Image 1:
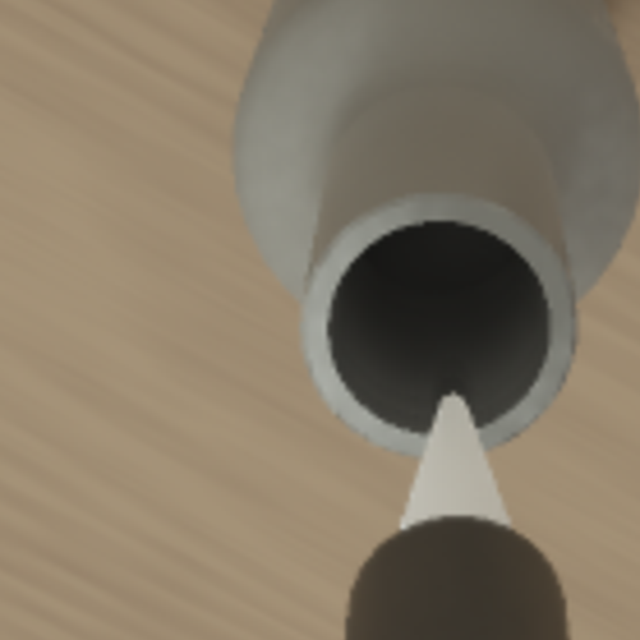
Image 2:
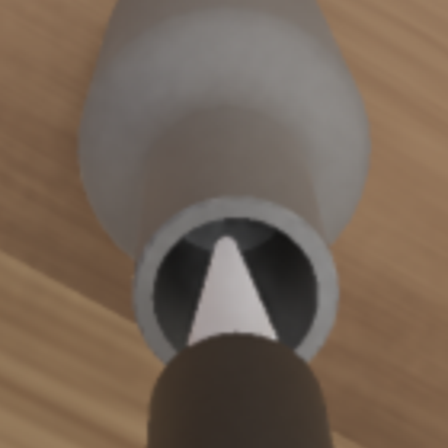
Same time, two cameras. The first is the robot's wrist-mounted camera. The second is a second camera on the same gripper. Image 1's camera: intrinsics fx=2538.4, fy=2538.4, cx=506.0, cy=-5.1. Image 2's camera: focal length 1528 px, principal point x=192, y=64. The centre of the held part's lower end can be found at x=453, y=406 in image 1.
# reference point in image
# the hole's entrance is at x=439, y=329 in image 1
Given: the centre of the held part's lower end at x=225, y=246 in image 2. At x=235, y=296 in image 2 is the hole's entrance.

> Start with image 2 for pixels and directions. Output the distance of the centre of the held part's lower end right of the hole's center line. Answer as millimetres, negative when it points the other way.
-0.6
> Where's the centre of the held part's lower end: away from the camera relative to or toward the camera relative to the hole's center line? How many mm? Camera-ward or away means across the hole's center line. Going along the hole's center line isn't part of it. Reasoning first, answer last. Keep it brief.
Image 2: tip at x=225, y=246, hole at x=235, y=296
Image 1: tip at x=453, y=406, hole at x=439, y=329
Let g be the gap along the axis, d the offset away from image 2's camera, and s the offset to the right in image 2
s ≈ -0.6 mm
In image 2 it looks -4.7 mm out along the axis: 0.36 g + 0.93 d + 0.01 s = -4.7
In image 1 it looks 5.5 mm out along the axis: 0.3 g - 0.95 d + 0.07 s = 5.5
Solving: g = 1.1 mm, d = -5.5 mm
=> toward, 5.5 mm
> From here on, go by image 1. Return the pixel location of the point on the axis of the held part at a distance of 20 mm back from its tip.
x=455, y=512
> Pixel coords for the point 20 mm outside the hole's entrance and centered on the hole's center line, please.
x=439, y=425
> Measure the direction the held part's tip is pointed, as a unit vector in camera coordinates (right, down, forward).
[-0.03, -0.17, 0.98]
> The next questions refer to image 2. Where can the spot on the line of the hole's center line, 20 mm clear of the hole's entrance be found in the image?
x=242, y=384
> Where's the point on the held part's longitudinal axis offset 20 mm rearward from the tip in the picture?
x=231, y=327
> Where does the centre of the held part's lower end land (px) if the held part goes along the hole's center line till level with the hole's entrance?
x=225, y=242
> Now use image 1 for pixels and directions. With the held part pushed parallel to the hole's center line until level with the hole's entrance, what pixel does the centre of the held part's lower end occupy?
x=453, y=401
